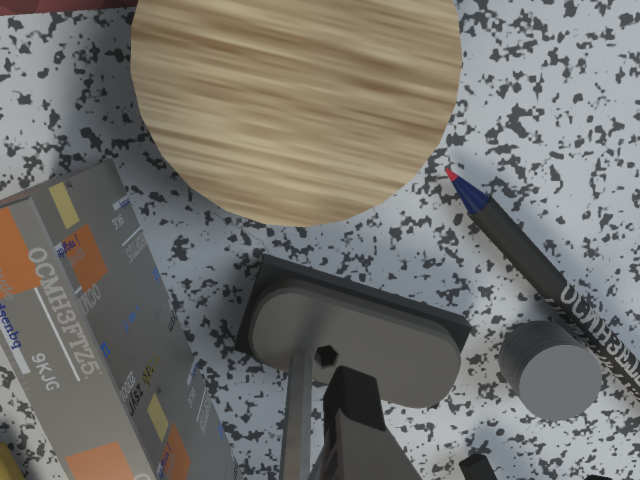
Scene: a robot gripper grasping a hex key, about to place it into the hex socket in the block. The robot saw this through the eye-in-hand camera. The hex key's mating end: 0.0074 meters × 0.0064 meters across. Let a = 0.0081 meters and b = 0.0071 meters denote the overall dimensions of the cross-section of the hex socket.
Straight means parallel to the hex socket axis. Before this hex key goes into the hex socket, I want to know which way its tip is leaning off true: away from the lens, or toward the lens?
Toward the lens

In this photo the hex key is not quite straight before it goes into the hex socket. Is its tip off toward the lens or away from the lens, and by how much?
Toward the lens, 2°

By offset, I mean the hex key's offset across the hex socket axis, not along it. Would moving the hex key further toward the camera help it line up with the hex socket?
No

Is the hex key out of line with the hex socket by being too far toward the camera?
Yes

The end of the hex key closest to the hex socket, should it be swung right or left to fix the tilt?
It should be swung left.

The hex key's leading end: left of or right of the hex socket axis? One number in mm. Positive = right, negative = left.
-8.0

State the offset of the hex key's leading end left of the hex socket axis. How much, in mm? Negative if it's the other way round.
8.0

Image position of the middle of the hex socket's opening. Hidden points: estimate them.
[325, 356]

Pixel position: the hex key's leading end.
[301, 359]

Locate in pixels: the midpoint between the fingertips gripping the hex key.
[310, 471]

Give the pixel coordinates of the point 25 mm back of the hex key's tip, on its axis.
[298, 401]

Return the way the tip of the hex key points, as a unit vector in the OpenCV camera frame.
[0.00, -0.29, 0.96]

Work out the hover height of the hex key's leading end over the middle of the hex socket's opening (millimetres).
2.0

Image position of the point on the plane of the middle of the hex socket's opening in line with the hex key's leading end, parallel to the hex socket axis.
[300, 356]

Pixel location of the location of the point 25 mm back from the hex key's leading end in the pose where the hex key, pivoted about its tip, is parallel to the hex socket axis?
[302, 398]
